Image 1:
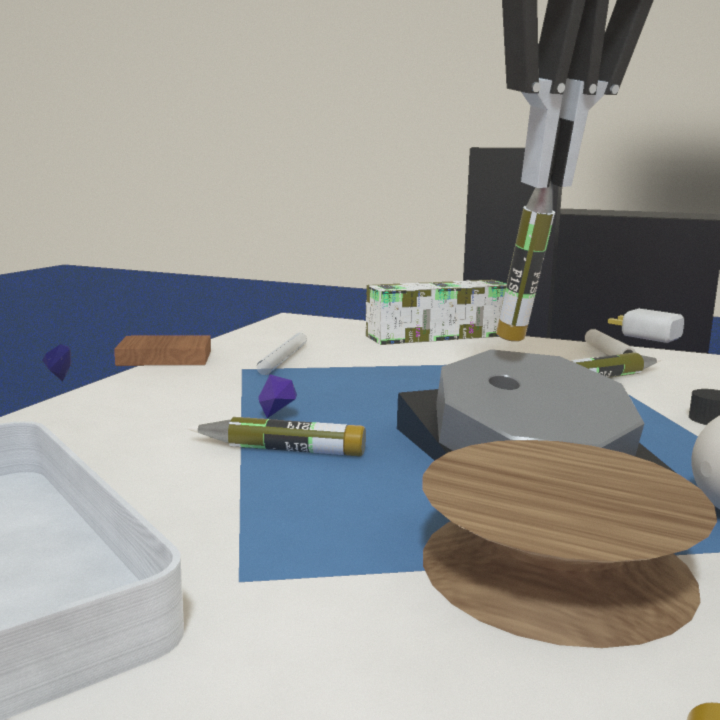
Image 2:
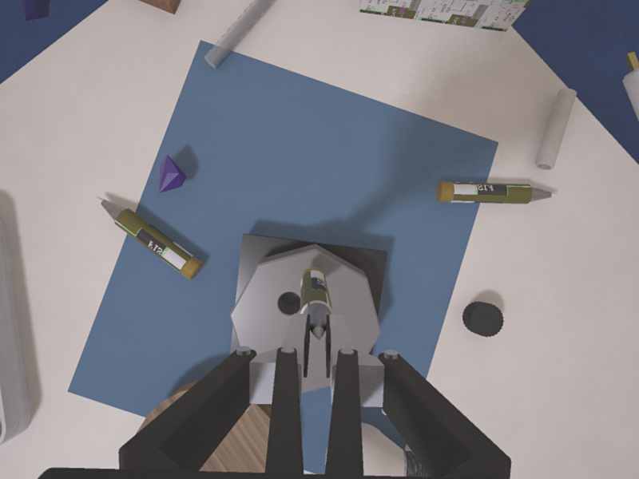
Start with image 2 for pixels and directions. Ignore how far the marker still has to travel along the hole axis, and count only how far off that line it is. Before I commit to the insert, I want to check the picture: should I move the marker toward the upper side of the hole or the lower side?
Move it toward the lower side in the picture.
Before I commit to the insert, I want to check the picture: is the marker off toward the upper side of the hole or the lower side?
It's off toward the upper side in the picture.
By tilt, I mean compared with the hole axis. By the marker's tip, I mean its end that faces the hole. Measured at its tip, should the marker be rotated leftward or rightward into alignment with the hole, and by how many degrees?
Rightward, 2°
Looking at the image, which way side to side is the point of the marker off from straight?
Left
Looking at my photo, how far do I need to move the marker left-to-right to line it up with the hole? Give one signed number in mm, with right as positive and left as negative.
-17.7 mm
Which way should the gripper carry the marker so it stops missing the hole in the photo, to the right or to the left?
It should carry it to the left.
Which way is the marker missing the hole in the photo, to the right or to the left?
It's missing it to the right.
